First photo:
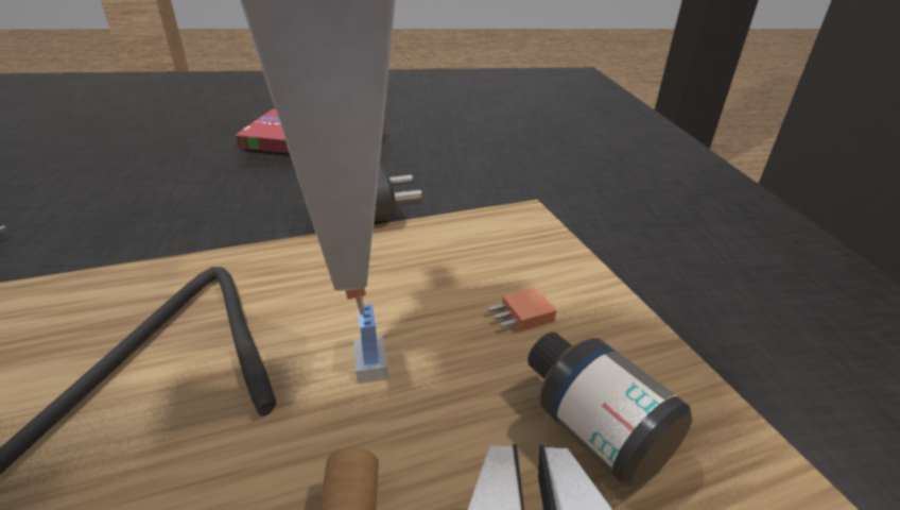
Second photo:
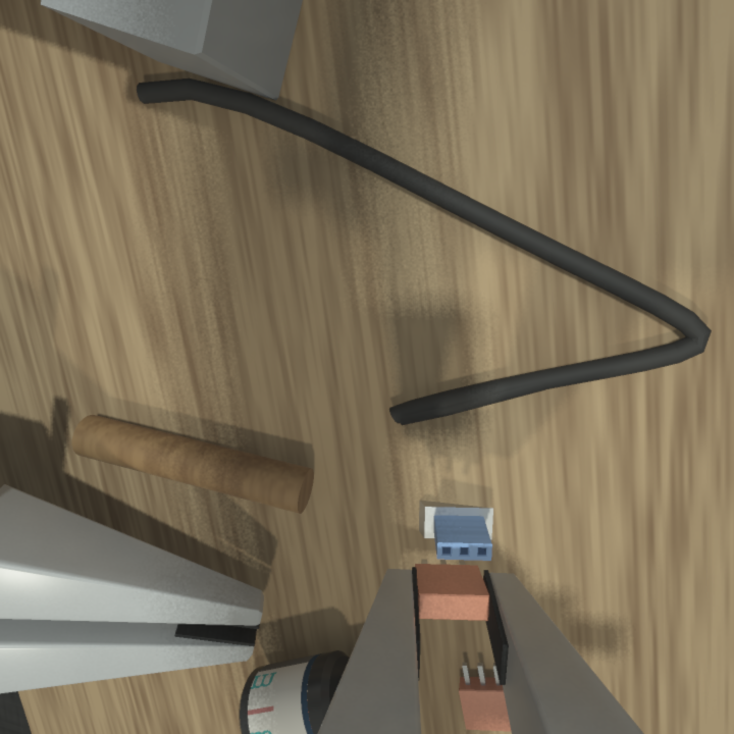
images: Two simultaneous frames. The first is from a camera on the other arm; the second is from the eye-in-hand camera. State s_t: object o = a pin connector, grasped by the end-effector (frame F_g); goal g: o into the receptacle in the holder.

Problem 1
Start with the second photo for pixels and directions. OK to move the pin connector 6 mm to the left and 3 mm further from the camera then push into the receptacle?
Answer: No. That move goes the wrong way. Swing the pin connector's tail end 3° to the left and 9° further from the camera, pivoting on its leading end. Shift the pin connector 6 mm to the right and 3 mm further from the camera. Then guide it straight in.
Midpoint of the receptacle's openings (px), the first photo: [366, 315]
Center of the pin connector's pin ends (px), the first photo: [361, 306]
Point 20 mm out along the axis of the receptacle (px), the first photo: [361, 264]
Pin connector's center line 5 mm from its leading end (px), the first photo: [358, 293]
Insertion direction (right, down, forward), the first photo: [0.01, 0.91, 0.40]
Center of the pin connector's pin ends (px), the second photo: [442, 562]
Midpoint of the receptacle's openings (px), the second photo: [464, 551]
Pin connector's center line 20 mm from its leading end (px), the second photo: [451, 599]
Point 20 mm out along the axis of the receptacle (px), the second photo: [473, 597]
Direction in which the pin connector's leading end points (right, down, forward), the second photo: [0.03, -0.09, 1.00]
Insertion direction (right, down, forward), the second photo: [0.05, -0.24, 0.97]
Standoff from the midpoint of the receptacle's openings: 7 mm
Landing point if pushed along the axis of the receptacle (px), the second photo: [440, 546]
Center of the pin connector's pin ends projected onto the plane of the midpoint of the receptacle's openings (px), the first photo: [363, 325]
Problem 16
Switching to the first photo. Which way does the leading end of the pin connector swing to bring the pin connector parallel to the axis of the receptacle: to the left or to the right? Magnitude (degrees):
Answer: Left, 9°
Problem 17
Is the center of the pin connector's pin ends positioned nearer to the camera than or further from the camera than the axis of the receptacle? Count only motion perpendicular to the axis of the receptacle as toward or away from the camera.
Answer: Nearer
